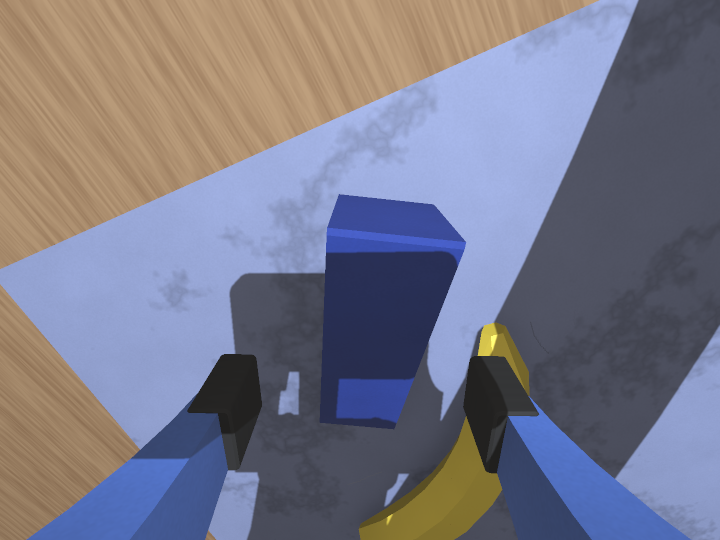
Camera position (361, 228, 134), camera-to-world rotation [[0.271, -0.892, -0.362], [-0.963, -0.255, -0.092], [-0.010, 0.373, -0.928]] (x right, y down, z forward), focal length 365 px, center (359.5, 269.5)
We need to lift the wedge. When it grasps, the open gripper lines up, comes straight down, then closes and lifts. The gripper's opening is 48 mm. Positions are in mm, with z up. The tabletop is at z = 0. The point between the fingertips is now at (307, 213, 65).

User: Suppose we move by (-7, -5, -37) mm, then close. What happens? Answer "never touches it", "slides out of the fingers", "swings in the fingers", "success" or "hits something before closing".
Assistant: success

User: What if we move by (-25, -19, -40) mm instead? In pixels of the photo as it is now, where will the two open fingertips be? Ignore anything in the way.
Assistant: (329, 373) and (460, 374)

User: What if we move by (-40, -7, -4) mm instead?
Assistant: (262, 484) and (431, 486)

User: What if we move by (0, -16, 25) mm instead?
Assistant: (312, 494) and (588, 497)

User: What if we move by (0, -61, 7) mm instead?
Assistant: (510, 460) and (719, 462)

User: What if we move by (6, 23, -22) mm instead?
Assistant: (204, 292) and (377, 294)

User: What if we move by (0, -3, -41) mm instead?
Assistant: (300, 303) and (442, 304)

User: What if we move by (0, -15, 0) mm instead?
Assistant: (322, 395) and (525, 397)

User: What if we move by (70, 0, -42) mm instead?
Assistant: (344, 79) and (521, 79)
